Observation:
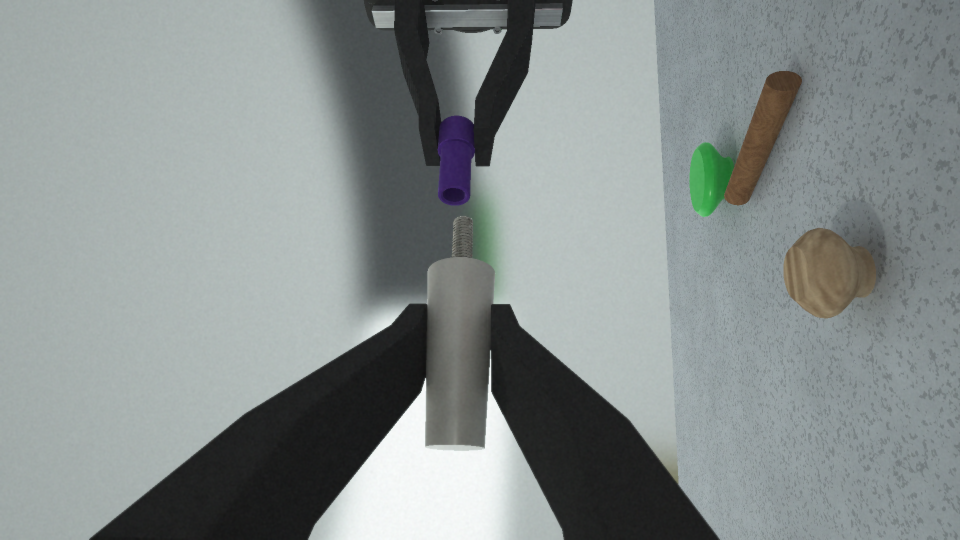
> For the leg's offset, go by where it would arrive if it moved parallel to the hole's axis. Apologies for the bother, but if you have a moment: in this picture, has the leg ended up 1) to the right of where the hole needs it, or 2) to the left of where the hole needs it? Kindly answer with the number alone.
1
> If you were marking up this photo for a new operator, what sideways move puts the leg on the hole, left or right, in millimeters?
Left, 4.3 mm
